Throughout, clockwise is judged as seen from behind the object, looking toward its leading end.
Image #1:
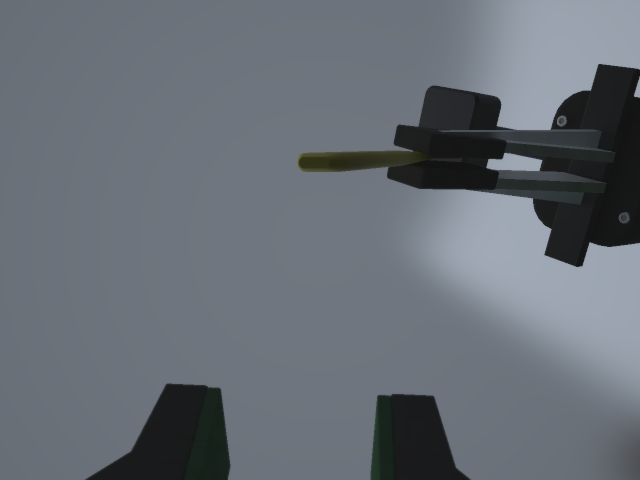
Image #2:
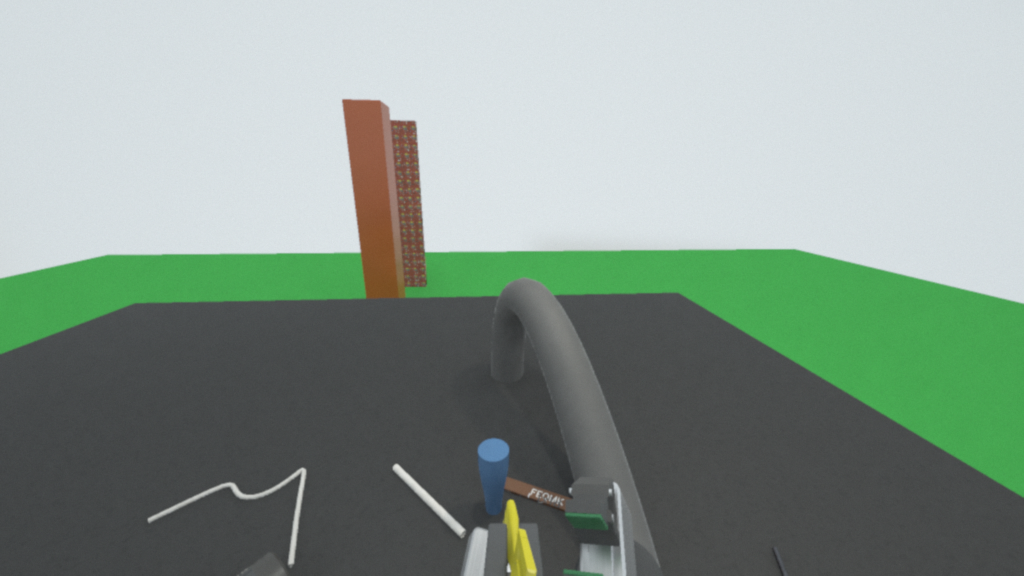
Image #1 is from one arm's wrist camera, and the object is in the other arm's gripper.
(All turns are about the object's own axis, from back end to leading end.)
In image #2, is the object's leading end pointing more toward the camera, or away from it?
Away
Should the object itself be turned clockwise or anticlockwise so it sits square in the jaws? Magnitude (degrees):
Anticlockwise, 13°
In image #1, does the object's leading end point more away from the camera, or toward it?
Toward
